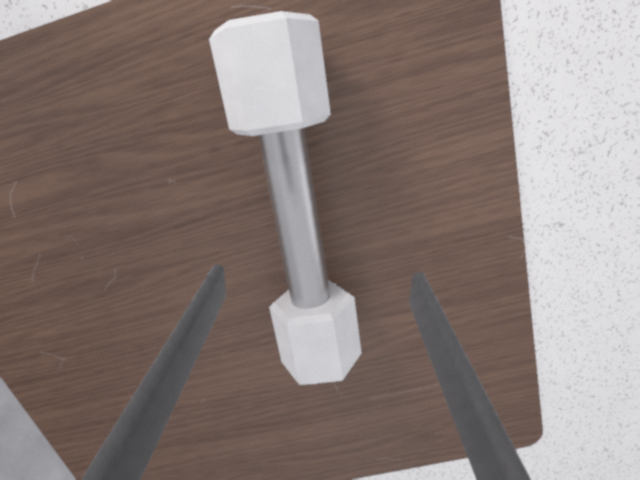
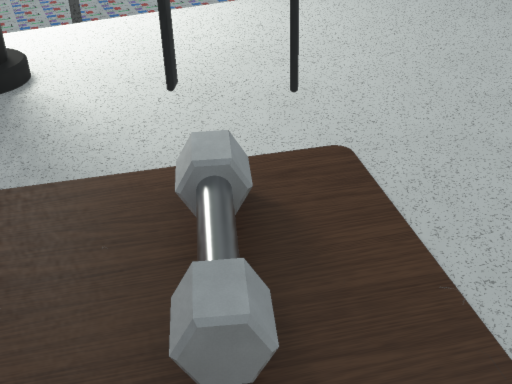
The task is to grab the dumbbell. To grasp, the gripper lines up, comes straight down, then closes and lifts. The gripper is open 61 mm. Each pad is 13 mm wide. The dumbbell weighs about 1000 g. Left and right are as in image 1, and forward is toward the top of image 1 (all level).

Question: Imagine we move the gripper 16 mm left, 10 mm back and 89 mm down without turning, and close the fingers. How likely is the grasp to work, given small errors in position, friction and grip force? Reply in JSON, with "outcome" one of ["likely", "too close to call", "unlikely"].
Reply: {"outcome": "too close to call"}

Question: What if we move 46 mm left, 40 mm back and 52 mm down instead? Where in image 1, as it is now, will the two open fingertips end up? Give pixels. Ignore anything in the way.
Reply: (166, 302) and (289, 306)

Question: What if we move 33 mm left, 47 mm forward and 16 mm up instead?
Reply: (61, 142) and (305, 151)

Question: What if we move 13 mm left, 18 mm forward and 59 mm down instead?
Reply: (225, 184) and (359, 189)

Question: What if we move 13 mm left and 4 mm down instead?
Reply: (189, 275) and (368, 282)

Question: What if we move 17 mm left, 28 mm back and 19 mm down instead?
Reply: (200, 321) and (351, 327)

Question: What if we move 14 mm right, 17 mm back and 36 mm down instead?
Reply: (281, 276) and (421, 281)

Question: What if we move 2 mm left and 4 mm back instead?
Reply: (220, 292) and (402, 299)

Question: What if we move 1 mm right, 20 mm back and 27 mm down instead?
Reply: (248, 293) and (395, 298)
